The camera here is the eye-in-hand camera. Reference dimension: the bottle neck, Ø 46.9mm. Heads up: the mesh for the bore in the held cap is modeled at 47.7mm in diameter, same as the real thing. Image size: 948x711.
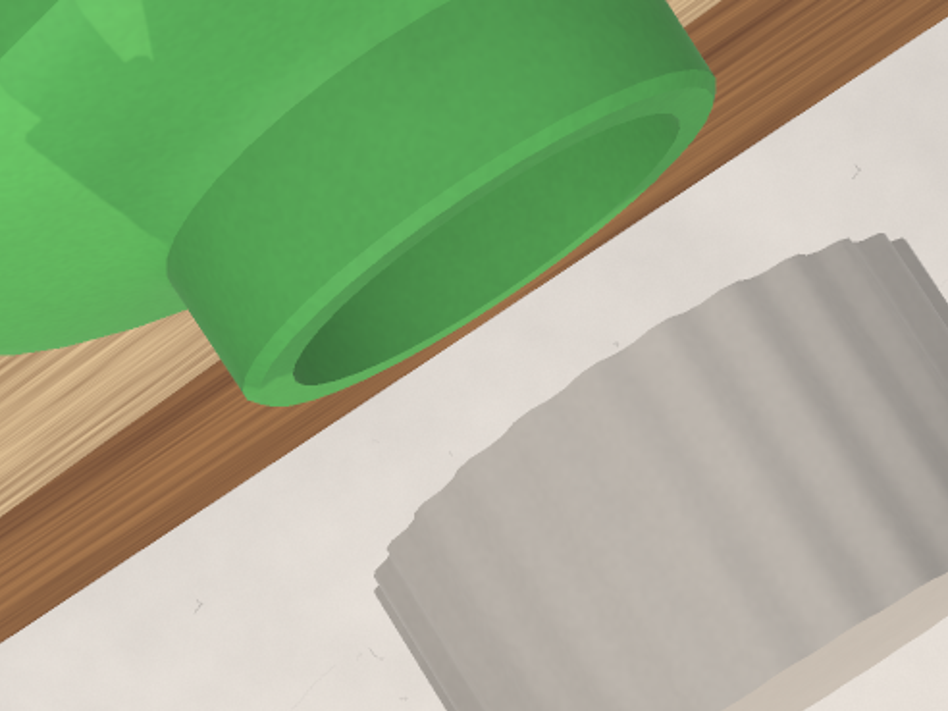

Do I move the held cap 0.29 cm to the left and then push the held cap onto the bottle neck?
No. Tilt the held cap's tail end 8.8° away from the viewer, pivoting on its leading end. Then make that move, and push it straight on.
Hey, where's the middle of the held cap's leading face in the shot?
[643, 432]
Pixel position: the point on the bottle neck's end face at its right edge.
[712, 101]
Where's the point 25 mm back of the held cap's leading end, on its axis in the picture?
[803, 682]
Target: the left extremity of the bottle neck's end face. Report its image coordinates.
[268, 405]
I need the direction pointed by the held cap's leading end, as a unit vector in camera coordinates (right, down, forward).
[-0.53, -0.84, 0.10]
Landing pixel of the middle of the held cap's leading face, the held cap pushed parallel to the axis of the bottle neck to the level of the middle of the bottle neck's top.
[516, 235]
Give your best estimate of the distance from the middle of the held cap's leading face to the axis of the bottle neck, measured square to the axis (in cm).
0.29 cm
